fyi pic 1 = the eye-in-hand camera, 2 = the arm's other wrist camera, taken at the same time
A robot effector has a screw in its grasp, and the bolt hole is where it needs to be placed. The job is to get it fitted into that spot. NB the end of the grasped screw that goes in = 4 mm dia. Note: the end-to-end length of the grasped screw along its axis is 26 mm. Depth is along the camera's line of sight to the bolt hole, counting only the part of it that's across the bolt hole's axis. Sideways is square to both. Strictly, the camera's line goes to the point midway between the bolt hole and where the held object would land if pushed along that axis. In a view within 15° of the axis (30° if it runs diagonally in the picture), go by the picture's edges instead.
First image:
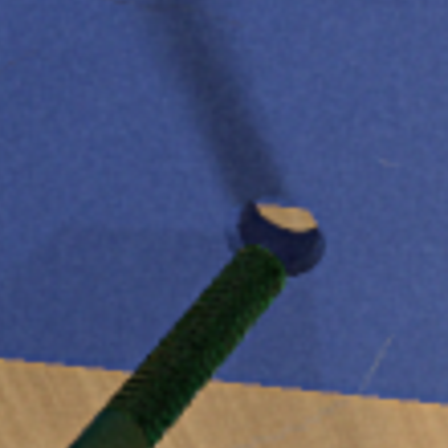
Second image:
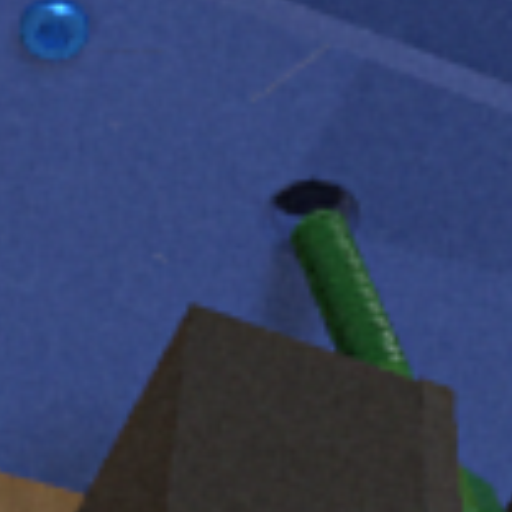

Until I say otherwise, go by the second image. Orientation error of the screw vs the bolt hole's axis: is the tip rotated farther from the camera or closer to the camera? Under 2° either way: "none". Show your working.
If it were straight, the screw would be seen about 40° from end-on
It's seen about 49° from end-on
Its tail end leans 49 - 40 = 9° farther from the camera, so its tip points closer to the camera
Final answer: Closer
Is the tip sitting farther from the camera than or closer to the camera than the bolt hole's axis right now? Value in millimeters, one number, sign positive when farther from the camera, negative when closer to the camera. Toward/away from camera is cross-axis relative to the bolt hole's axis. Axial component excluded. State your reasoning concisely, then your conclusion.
The second image: tip at (317, 230), bolt hole at (310, 218)
The first image: tip at (263, 267), bolt hole at (274, 237)
Let g be the gap along the axis, d the offset away from the second image's camera, and s the offset to the right in the second image
s ≈ 0.4 mm
In the second image it looks 0.8 mm out along the axis: 0.64 g + 0.77 d = 0.8
In the first image it looks 1.8 mm out along the axis: 0.74 g - 0.41 d + 0.53 s = 1.8
Solving: g = 1.9 mm, d = -0.5 mm
Final answer: -0.5
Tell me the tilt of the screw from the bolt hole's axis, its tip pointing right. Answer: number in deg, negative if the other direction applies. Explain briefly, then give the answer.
Tip at (317, 230)
10 mm back along its center line: (364, 341)
If it were straight, that would be at (327, 333)
The difference has a component of 36.5 px right
At about 16.08 px/mm, that's 36.5 / 16.08 = 2.3 mm
Its tail end leans asin(2.3 / 10) = 13° that way, so its tip points left
Final answer: -13
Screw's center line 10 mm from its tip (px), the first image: (161, 389)
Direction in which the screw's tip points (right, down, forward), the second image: [-0.34, -0.62, 0.71]
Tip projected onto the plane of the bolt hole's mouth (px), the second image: (316, 212)
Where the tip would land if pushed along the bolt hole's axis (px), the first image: (273, 244)
